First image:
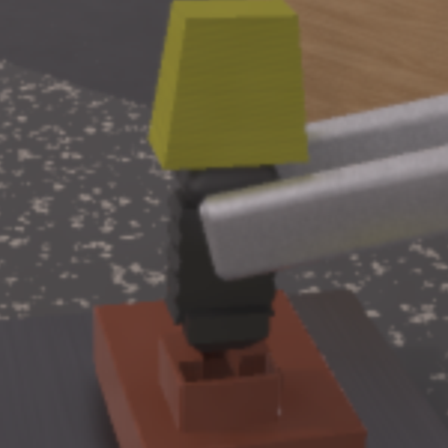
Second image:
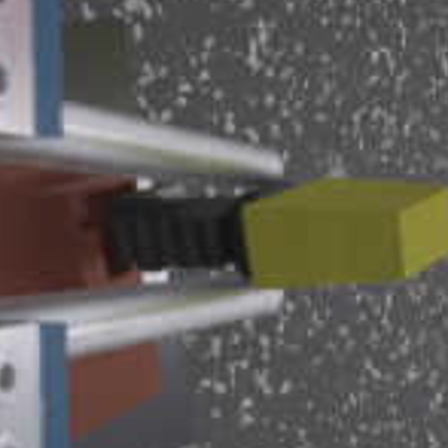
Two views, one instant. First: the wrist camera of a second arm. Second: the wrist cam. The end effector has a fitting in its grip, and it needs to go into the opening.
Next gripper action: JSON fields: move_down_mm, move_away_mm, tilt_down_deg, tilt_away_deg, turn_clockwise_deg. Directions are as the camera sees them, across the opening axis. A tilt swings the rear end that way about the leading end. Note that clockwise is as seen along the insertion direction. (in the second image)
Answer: {"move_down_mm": 0.6, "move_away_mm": -0.5, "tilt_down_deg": 0, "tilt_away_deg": 1, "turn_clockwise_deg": 0}
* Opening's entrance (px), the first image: [219, 354]
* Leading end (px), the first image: [218, 338]
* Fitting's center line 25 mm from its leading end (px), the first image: [223, 229]
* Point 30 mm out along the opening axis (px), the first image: [224, 224]
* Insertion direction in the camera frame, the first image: [-0.06, 0.93, 0.37]
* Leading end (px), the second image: [128, 230]
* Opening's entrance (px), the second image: [112, 233]
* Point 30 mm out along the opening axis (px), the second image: [222, 233]
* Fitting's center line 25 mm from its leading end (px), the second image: [220, 230]
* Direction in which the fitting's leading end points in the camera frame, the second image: [-0.83, -0.06, 0.55]
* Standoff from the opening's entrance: 4.1 mm
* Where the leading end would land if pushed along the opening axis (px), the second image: [114, 230]
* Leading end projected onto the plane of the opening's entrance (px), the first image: [217, 355]
